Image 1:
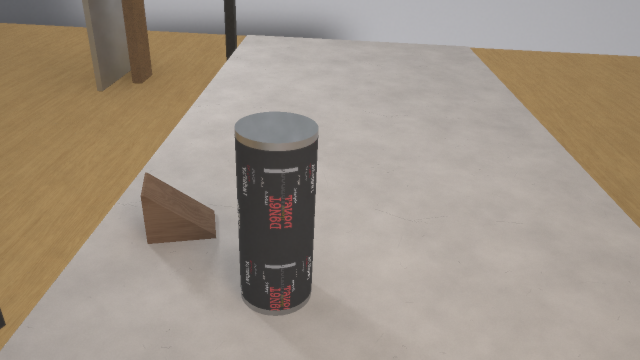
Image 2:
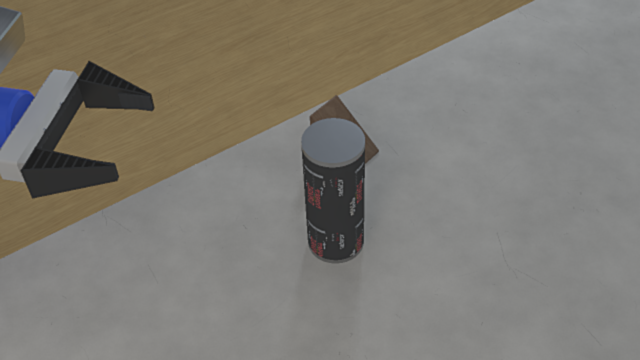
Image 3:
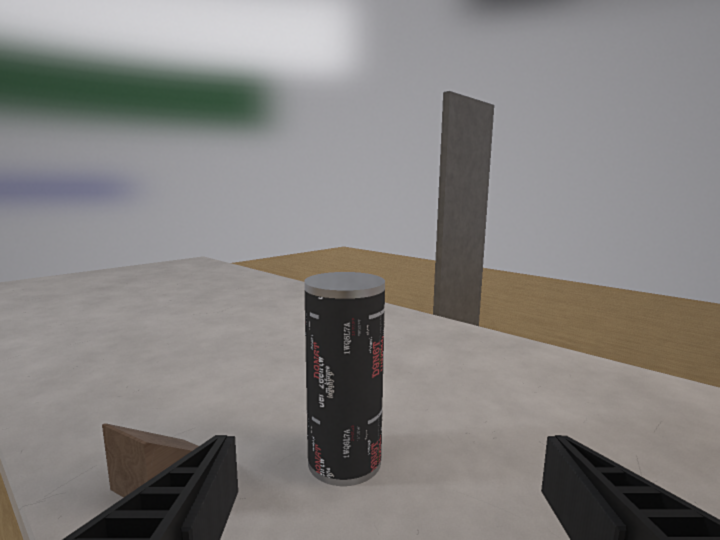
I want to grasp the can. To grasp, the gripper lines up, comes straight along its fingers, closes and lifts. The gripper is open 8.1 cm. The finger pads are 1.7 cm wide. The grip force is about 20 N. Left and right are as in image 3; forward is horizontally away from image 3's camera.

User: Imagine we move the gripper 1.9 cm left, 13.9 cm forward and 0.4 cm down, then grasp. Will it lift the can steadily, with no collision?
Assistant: No

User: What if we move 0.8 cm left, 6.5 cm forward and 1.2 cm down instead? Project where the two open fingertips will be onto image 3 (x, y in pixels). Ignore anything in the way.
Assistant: (264, 386) and (455, 387)

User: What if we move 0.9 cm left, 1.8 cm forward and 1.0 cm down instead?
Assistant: (226, 452) and (486, 452)

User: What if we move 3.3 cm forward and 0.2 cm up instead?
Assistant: (264, 396) and (502, 396)

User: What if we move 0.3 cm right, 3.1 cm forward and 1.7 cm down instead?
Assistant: (273, 447) and (506, 447)

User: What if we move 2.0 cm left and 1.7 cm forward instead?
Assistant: (188, 425) and (454, 425)

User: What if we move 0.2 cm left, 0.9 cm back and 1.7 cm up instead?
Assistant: (213, 426) and (557, 426)
